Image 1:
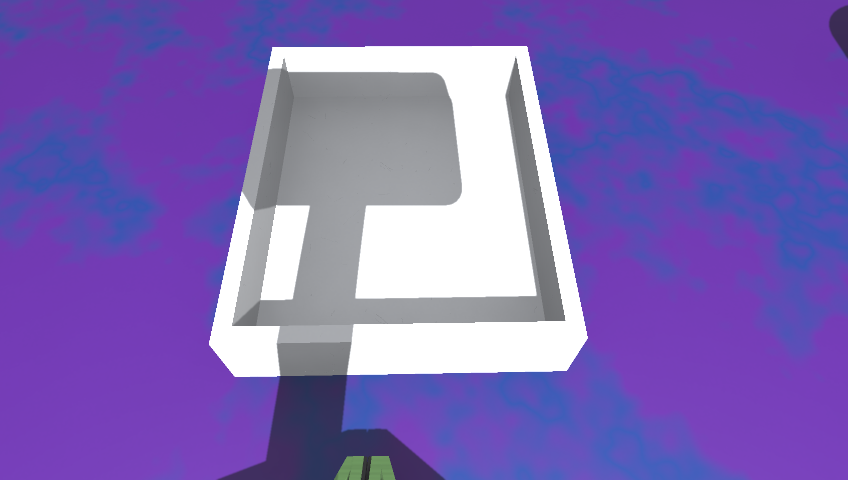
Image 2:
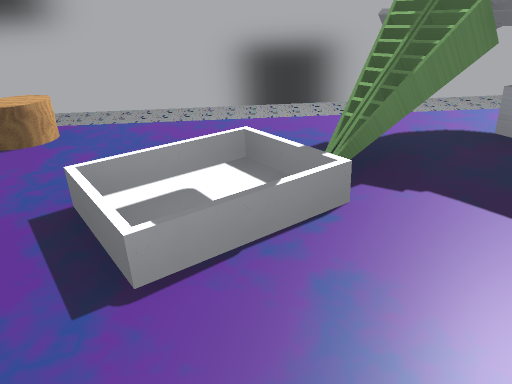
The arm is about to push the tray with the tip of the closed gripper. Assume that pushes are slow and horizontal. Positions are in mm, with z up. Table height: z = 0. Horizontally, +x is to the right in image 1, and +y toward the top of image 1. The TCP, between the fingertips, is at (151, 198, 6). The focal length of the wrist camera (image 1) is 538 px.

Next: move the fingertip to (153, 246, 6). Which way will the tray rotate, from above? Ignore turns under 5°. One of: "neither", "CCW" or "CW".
neither

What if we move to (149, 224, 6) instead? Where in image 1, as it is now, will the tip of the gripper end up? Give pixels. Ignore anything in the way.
(363, 356)

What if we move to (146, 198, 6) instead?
(344, 471)
